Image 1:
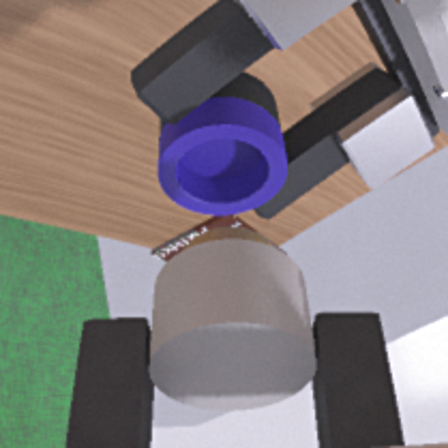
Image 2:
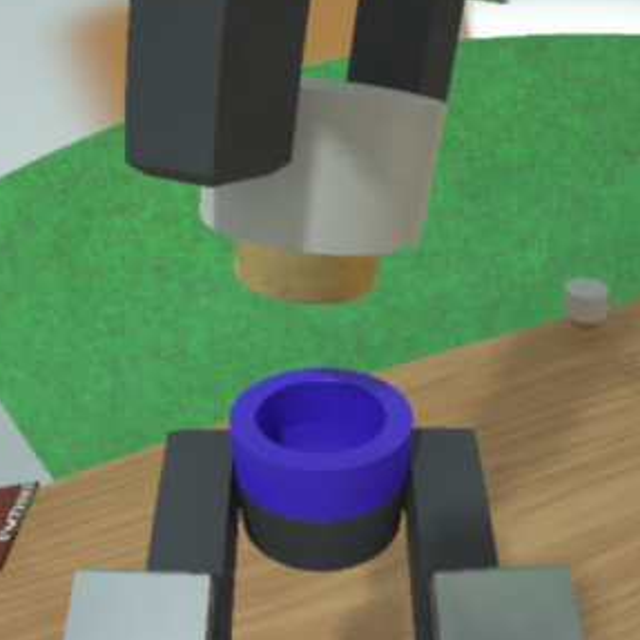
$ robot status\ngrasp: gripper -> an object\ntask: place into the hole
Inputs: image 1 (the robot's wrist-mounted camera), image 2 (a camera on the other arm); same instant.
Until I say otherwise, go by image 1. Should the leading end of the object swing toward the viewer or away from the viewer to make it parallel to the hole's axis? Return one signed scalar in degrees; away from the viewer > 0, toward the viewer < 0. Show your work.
If it were straight, the object would be seen about 54° from end-on
It's seen about 47° from end-on
Its rear end leans 54 - 47 = 7° toward the viewer, so its leading end points away from the viewer
Answer: -7

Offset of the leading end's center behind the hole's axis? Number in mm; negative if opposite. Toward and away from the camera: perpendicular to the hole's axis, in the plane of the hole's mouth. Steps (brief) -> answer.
Image 1: leading end at [228, 259], hole at [222, 173]
Image 2: leading end at [304, 275], hole at [321, 412]
Let g be the gap along the axis, d the offset away from image 1's camera, and s the offset to the right in image 1
s ≈ 0.1 mm
In image 1 it looks 20.7 mm out along the axis: 0.71 g + 0.71 d = 20.7
In image 2 it looks -2.6 mm across the axis (right is positive): -0.86 d - 0.52 s = -2.6
Solving: g = 26.2 mm, d = 3.0 mm
Answer: 3.0
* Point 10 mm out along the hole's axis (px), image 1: [224, 201]
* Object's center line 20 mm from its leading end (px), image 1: [231, 327]
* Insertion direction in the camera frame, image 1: [-0.06, -0.90, 0.43]
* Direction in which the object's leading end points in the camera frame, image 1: [-0.04, -0.84, 0.54]
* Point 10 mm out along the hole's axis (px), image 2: [320, 364]
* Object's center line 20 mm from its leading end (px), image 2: [318, 157]
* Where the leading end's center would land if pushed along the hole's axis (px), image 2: [307, 407]
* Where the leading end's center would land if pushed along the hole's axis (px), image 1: [223, 181]

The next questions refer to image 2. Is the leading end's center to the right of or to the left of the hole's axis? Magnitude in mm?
Left, 2.5 mm

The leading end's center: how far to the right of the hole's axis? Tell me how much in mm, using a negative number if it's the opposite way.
-2.5
